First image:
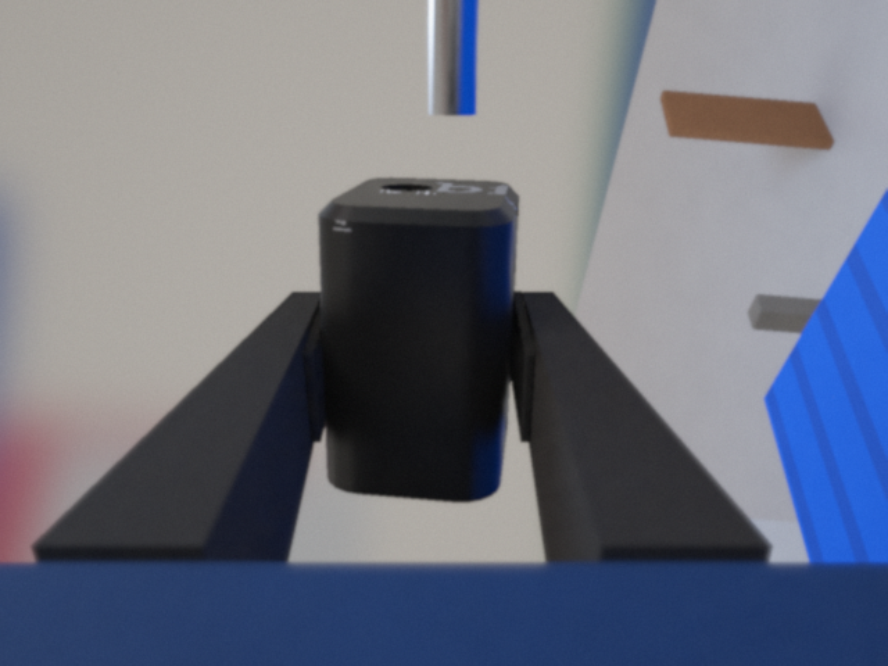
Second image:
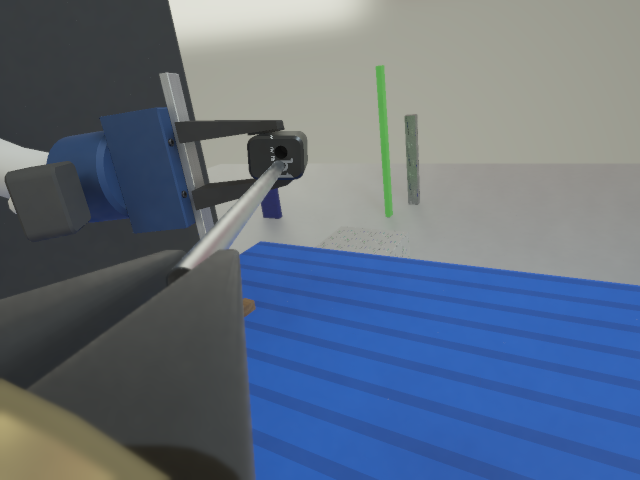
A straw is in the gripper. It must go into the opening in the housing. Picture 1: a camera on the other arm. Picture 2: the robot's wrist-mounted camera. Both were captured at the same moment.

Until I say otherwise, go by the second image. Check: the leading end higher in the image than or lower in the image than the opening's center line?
lower
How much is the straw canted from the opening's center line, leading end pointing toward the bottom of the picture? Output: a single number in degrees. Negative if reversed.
0
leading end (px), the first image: x=452, y=114
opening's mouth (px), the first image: x=407, y=187
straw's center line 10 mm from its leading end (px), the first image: x=453, y=41
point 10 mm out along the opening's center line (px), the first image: x=407, y=118
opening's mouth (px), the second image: x=281, y=152
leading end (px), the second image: x=278, y=166
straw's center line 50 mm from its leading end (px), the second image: x=265, y=182
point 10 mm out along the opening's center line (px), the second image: x=278, y=154
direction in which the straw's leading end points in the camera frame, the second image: [0.01, -0.30, 0.95]
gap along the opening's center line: 10.8 mm
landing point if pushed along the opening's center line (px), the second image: x=280, y=163
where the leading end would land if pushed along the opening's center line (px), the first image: x=450, y=189
